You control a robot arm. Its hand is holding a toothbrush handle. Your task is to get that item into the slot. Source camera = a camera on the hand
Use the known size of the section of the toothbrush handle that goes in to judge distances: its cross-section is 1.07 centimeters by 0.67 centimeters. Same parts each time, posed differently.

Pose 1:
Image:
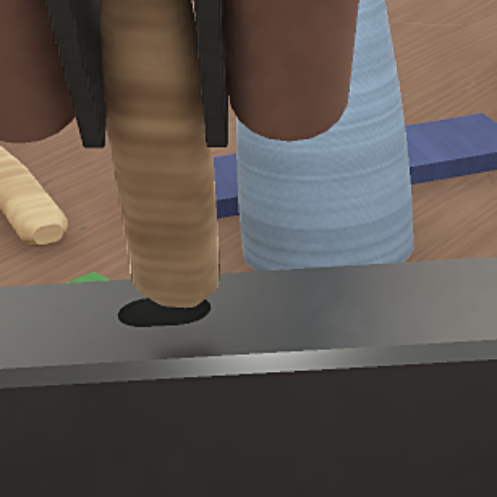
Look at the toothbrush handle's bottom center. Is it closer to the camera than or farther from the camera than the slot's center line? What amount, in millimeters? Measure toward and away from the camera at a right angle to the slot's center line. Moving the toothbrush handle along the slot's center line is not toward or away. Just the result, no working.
closer, 3.2 mm
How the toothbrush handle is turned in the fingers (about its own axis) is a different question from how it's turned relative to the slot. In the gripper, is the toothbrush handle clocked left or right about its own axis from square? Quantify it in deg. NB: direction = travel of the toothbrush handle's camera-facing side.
left, 6 degrees
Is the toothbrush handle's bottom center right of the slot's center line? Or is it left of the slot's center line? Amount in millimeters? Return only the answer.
right, 1.9 mm
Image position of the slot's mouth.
(164, 311)
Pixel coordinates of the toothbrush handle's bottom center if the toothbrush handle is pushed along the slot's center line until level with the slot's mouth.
(181, 321)
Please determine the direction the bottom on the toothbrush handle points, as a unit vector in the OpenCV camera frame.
[0.00, 0.60, 0.80]

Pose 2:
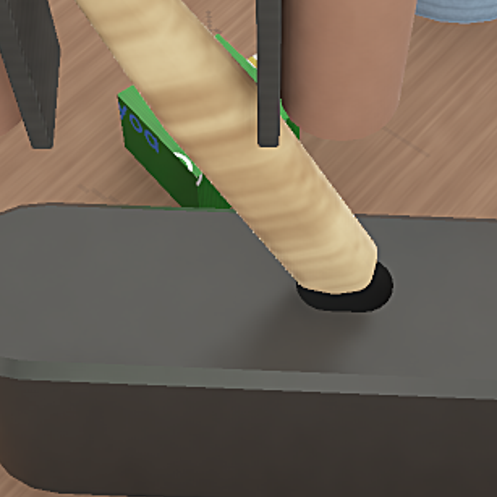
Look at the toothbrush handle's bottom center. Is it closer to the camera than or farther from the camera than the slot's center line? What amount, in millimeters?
0.0 mm
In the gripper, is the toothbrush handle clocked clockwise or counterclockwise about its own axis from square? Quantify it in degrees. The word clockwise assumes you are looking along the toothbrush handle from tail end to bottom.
clockwise, 6 degrees
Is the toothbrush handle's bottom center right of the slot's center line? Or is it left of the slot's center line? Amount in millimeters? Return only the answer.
right, 0.3 mm
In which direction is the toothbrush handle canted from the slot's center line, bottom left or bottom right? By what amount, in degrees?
right, 25 degrees
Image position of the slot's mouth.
(344, 283)
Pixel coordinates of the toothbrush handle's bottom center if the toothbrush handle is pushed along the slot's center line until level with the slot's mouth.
(347, 284)
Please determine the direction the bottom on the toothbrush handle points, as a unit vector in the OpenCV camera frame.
[0.43, 0.54, 0.73]

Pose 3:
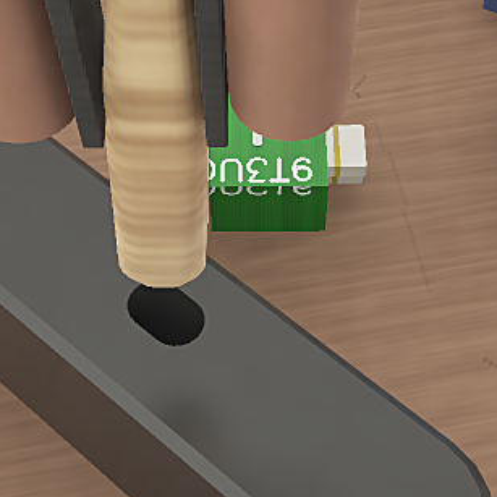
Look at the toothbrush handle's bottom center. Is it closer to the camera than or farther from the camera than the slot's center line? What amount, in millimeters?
closer, 5.5 mm
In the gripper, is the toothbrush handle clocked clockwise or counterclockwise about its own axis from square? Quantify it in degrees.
0 degrees
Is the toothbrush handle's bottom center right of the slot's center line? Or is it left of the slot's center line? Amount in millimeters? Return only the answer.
right, 0.2 mm
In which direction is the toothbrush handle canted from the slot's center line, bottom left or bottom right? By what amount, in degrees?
left, 2 degrees
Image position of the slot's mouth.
(165, 312)
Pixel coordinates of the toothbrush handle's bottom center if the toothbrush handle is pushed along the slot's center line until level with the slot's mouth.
(171, 347)
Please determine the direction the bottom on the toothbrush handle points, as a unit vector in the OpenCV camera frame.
[-0.04, 0.53, 0.85]

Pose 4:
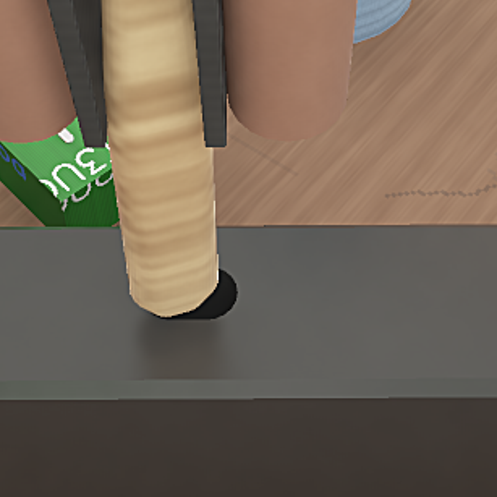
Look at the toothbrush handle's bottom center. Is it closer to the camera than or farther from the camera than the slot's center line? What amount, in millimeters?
closer, 1.7 mm
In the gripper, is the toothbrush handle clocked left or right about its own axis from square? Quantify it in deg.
right, 17 degrees
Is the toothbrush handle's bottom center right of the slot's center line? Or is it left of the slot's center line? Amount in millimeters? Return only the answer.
left, 1.8 mm
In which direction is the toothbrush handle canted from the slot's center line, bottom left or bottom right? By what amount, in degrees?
0 degrees
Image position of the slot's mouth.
(189, 292)
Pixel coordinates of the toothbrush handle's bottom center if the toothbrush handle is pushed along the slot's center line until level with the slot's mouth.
(176, 305)
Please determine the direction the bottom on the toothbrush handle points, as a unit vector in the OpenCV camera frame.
[0.00, 0.62, 0.79]

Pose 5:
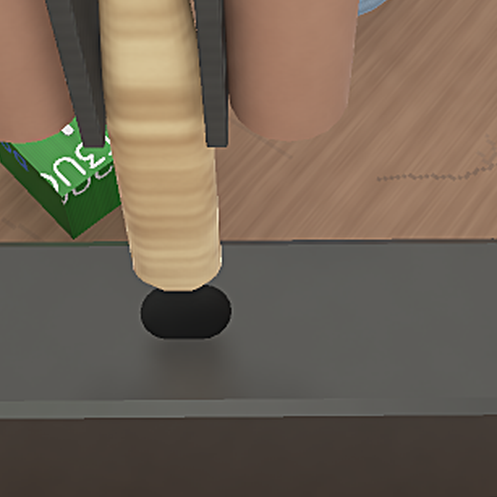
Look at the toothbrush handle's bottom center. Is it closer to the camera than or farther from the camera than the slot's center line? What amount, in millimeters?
farther, 0.3 mm
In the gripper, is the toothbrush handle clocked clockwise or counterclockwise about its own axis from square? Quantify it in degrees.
0 degrees
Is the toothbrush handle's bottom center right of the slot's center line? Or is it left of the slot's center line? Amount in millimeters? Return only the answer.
left, 0.3 mm
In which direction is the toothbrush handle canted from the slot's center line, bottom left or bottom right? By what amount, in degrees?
0 degrees
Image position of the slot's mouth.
(185, 311)
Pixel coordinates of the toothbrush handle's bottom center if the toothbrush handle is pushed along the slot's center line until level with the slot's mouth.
(183, 309)
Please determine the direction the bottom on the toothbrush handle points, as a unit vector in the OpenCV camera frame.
[0.01, 0.54, 0.84]

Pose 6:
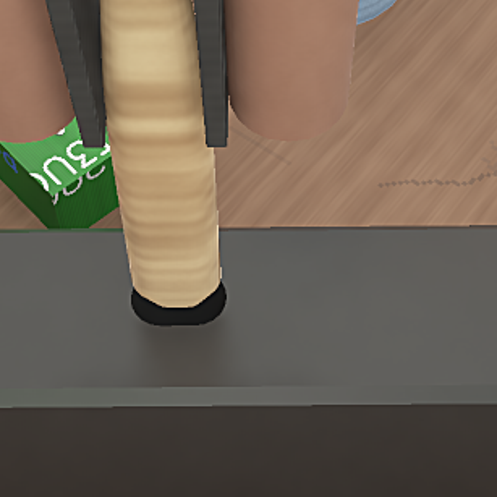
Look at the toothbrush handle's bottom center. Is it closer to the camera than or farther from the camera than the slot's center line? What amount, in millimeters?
0.0 mm
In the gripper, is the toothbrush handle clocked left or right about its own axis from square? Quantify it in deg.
0 degrees
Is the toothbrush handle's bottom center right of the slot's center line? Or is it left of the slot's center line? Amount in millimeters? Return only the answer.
0.0 mm
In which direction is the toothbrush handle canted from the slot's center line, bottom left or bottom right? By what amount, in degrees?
0 degrees
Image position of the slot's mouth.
(178, 297)
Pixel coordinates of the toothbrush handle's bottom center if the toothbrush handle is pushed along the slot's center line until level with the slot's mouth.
(178, 297)
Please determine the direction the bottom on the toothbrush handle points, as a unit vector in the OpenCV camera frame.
[0.00, 0.60, 0.80]
